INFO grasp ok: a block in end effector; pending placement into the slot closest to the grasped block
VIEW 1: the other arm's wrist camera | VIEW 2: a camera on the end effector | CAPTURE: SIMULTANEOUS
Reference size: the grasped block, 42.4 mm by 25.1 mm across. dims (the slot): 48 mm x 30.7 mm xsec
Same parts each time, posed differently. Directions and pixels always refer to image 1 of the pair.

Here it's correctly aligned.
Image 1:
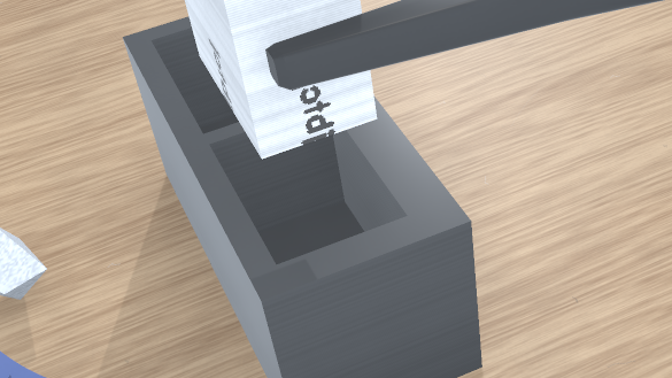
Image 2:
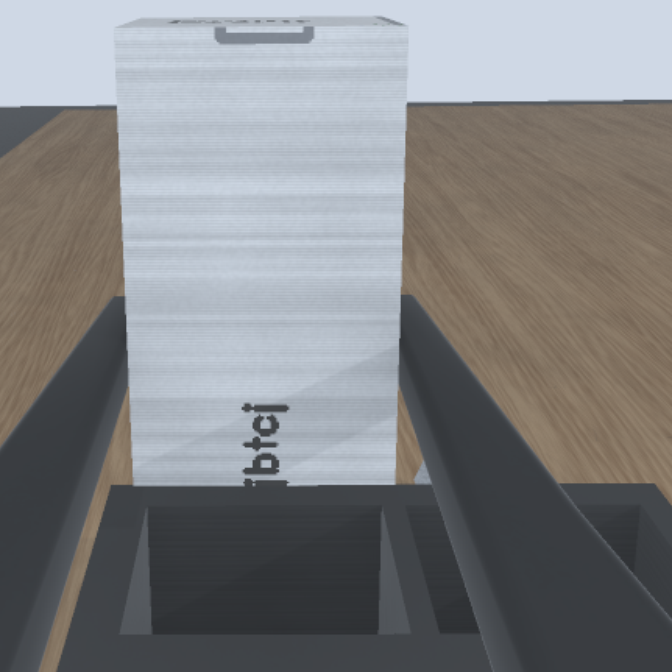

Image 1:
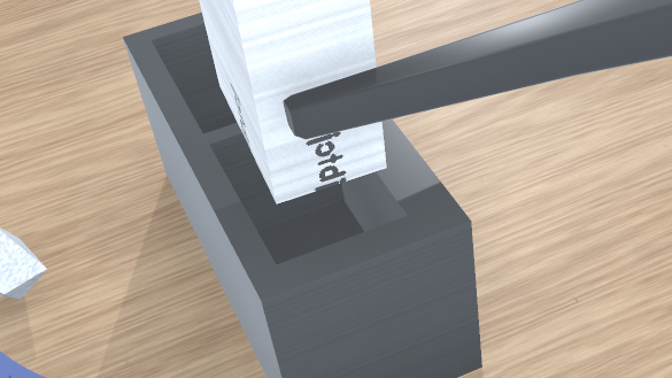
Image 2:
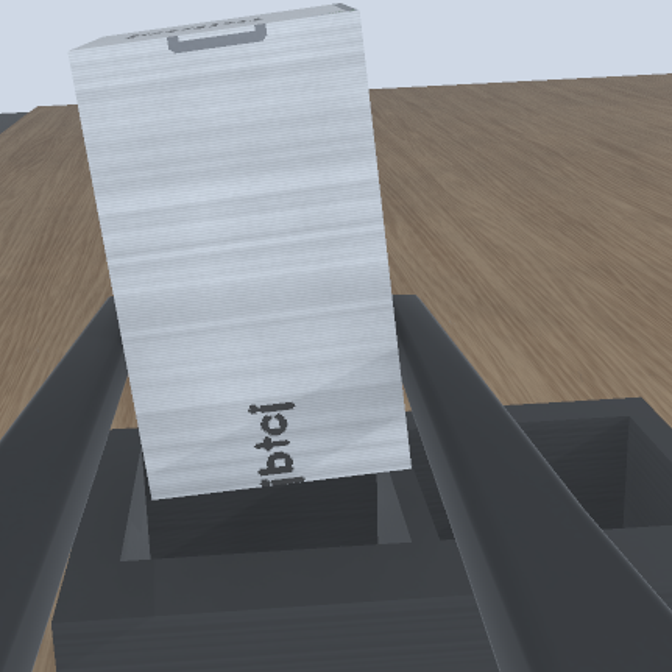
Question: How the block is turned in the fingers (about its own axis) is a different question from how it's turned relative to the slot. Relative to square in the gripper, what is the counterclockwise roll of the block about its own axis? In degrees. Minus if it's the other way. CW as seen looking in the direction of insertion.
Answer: 0
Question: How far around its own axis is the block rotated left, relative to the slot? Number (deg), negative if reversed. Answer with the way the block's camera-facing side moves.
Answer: 2
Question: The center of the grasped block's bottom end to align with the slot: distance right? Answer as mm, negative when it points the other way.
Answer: -1.6
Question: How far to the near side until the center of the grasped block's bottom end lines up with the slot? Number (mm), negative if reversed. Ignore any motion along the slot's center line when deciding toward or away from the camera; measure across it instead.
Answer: 3.8
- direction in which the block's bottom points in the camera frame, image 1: [0.05, 0.63, 0.78]

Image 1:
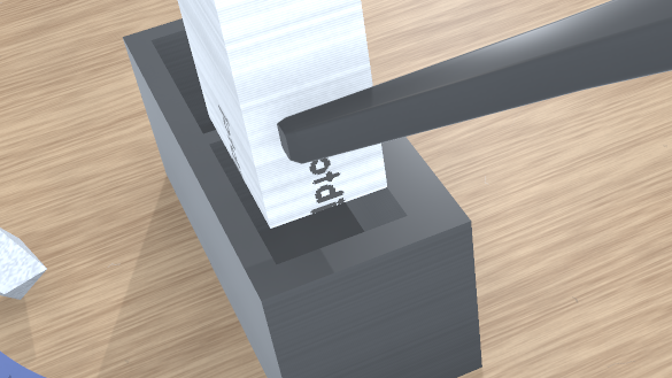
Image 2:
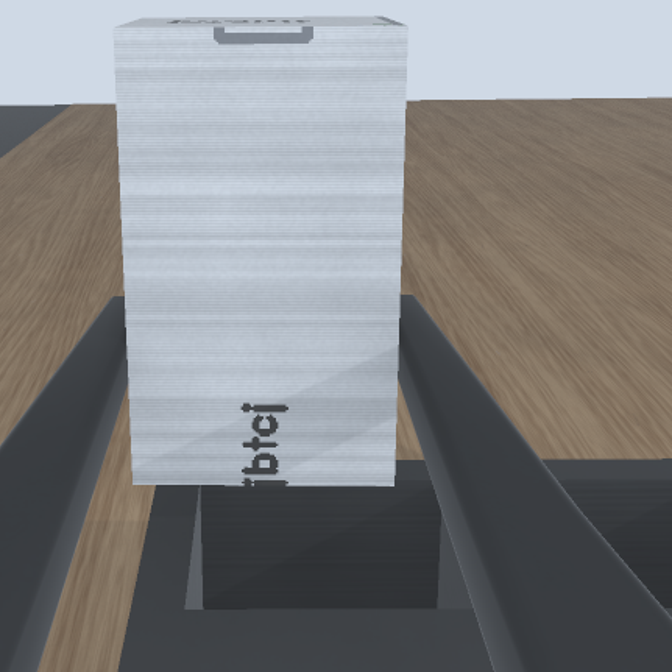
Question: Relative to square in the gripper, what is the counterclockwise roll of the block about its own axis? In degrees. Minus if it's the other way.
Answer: -1
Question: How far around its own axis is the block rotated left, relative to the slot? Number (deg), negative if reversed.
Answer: 1
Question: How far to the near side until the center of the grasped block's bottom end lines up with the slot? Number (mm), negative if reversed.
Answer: -11.8
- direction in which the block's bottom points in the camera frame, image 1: [0.08, 0.69, 0.72]
